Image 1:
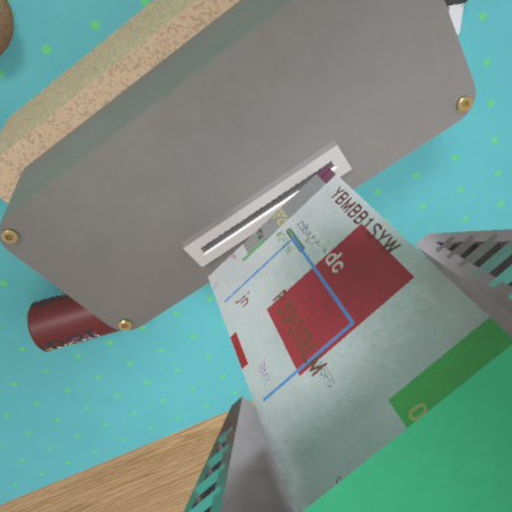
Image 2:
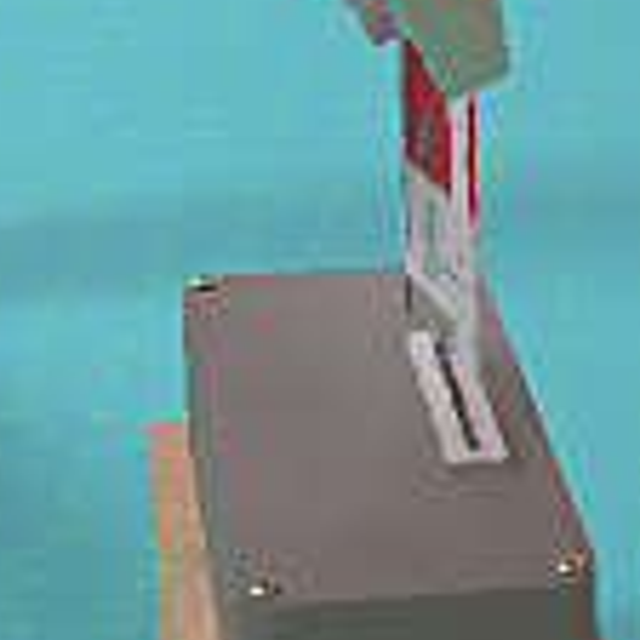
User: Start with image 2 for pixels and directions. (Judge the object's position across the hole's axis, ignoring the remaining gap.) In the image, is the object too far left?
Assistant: Yes
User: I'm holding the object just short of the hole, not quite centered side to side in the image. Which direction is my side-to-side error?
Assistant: Leftward.
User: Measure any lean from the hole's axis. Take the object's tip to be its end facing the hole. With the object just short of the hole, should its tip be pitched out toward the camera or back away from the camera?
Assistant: Back away from the camera
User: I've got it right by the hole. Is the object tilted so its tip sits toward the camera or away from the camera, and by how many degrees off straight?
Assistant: Tip toward the camera, 7°
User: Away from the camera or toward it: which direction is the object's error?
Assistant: Toward the camera.
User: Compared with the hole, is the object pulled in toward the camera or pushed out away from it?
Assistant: Pulled in
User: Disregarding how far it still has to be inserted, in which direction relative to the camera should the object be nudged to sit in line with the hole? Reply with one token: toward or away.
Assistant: away
